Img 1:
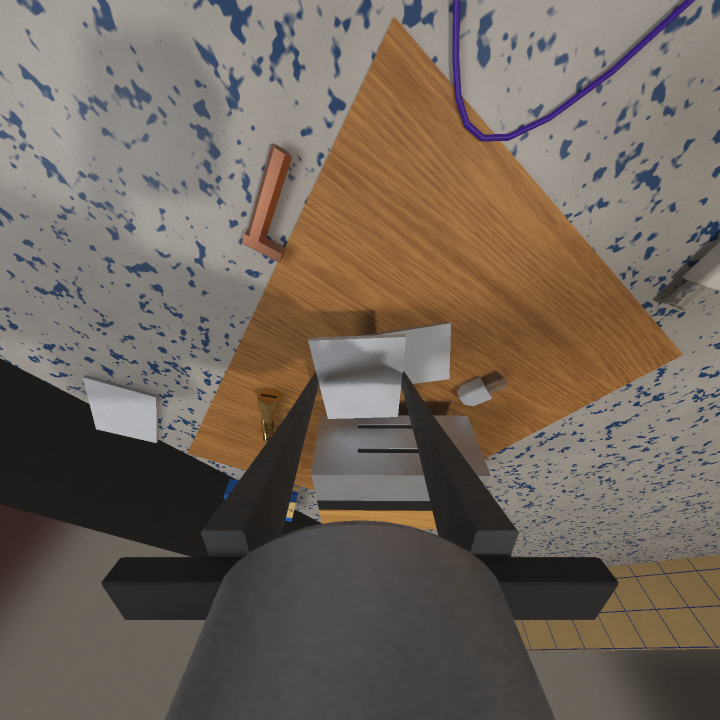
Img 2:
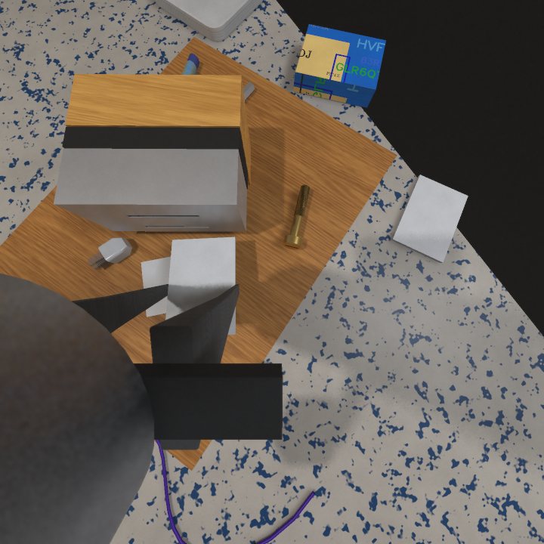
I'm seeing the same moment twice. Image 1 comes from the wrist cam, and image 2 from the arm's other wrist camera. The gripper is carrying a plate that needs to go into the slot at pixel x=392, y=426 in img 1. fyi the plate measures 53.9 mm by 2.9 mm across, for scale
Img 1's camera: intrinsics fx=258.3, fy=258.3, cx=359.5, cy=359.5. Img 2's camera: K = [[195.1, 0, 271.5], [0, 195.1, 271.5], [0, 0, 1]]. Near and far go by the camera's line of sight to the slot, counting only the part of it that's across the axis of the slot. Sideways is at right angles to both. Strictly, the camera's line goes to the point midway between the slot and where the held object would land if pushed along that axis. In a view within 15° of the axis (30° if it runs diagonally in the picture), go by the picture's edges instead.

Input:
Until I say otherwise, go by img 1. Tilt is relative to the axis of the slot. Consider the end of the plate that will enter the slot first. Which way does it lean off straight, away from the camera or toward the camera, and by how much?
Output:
Away from the camera, 6°
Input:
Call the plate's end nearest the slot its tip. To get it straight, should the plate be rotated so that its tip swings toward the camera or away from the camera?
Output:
Toward the camera
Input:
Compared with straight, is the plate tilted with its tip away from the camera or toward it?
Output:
It's tilted with its tip away from the camera.
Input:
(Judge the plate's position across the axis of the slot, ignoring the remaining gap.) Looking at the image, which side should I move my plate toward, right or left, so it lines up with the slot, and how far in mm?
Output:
Right, 24 mm
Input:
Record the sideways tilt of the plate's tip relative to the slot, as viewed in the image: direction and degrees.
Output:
Right, 2°
